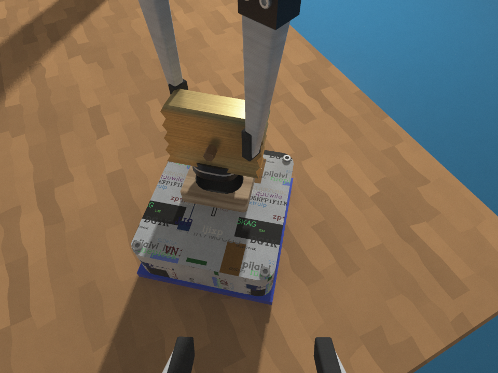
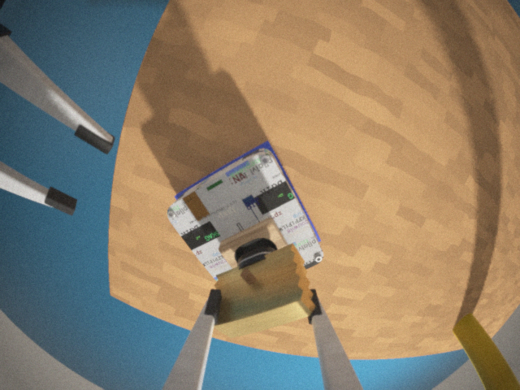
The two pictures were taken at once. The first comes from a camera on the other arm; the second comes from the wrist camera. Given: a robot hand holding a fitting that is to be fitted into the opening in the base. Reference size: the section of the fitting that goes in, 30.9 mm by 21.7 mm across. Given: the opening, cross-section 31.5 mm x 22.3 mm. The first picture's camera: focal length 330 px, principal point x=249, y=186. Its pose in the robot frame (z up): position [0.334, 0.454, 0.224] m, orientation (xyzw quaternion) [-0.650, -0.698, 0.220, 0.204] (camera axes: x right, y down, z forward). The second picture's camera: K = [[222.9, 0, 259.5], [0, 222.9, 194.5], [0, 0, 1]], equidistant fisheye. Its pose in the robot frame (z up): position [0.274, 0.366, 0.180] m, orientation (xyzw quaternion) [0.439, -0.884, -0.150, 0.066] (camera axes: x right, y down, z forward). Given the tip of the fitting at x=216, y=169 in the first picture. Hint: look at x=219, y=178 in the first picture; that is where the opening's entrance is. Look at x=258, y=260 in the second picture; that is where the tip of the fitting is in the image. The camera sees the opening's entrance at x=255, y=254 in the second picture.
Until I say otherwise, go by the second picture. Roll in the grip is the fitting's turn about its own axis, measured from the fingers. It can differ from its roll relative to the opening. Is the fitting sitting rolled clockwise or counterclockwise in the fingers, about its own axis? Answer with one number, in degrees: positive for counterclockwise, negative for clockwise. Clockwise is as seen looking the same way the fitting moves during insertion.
+29
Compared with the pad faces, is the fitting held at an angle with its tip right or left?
left
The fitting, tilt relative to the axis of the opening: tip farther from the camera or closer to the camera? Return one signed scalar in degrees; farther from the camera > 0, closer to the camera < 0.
-10
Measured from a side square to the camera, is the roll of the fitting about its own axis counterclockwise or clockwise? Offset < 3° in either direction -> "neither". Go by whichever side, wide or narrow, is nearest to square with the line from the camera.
counterclockwise
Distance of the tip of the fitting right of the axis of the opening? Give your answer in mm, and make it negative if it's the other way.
+2.3
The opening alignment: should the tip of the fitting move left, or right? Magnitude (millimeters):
left, 2.3 mm
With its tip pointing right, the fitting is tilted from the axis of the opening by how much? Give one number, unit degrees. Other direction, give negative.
-3
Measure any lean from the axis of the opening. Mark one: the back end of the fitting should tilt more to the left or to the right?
left
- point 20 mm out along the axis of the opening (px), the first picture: x=217, y=158
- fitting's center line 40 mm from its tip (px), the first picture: x=216, y=118
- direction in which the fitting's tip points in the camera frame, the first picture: [-0.08, 0.69, 0.72]
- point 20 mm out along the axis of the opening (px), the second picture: x=254, y=271
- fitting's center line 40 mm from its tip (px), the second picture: x=260, y=308
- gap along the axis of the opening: 7.0 mm
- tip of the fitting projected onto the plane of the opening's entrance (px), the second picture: x=259, y=254
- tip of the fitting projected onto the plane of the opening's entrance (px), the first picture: x=217, y=176
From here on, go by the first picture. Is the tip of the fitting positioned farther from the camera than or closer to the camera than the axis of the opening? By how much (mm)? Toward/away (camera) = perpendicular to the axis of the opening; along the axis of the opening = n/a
farther, 1.9 mm
